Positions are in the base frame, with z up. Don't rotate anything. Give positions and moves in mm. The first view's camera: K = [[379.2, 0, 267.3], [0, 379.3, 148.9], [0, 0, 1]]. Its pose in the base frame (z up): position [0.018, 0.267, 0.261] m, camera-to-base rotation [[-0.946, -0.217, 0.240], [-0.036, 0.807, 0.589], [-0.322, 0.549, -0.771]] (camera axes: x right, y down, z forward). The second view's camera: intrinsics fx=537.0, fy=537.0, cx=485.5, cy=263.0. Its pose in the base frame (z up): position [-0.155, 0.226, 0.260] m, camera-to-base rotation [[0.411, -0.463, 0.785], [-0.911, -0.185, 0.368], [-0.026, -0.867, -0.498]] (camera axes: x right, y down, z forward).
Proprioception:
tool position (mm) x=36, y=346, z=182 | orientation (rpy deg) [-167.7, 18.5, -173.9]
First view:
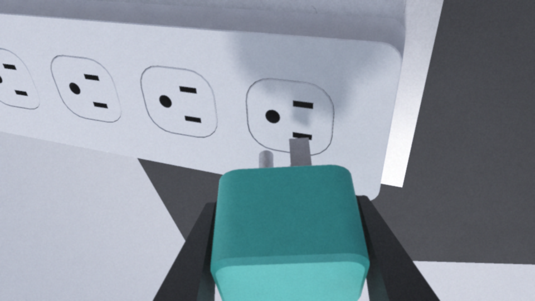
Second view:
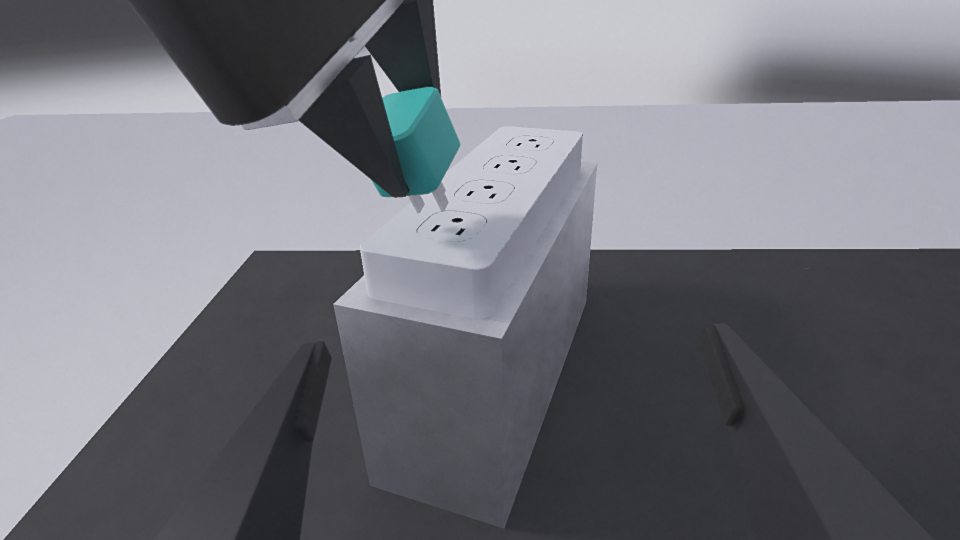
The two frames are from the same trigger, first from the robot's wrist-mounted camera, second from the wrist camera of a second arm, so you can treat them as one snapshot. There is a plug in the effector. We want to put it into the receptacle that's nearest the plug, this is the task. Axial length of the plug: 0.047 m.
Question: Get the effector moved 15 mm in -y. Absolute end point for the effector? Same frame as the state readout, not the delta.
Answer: x=36, y=331, z=182
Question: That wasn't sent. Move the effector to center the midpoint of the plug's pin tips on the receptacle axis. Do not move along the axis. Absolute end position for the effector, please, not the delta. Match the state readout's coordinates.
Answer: x=38, y=340, z=182
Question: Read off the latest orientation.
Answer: [-167.7, 18.5, -173.9]
